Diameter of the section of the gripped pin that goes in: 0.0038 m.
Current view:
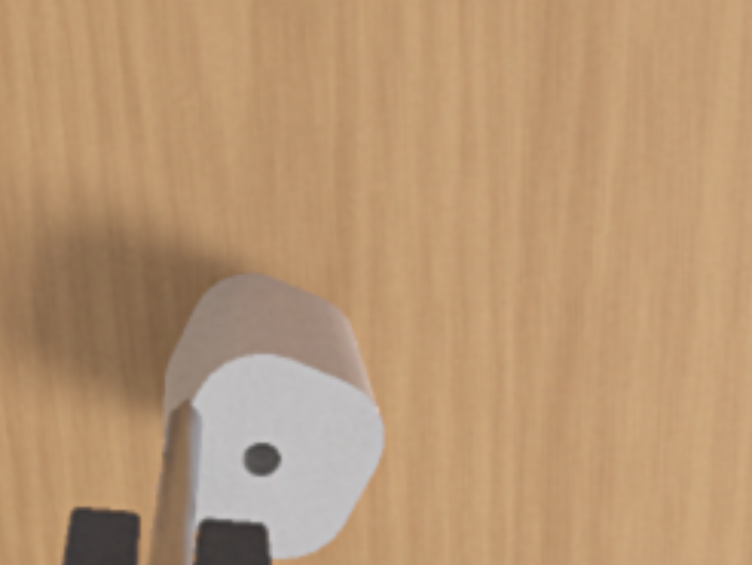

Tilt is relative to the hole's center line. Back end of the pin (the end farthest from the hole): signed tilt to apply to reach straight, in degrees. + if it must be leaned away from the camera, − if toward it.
2°

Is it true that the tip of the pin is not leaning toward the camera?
Yes

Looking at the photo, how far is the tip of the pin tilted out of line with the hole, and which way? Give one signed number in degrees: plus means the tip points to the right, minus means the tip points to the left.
2°

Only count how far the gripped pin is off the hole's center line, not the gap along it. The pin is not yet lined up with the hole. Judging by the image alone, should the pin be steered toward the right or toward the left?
Toward the right

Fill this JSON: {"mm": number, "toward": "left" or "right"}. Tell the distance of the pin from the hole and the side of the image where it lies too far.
{"mm": 7.9, "toward": "left"}

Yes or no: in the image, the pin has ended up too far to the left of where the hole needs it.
Yes

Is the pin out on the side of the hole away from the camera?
No

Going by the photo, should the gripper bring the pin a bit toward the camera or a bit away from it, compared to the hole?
A bit away from the camera, 11.4 mm.

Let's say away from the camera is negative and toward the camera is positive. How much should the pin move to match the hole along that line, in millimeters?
-11.4 mm
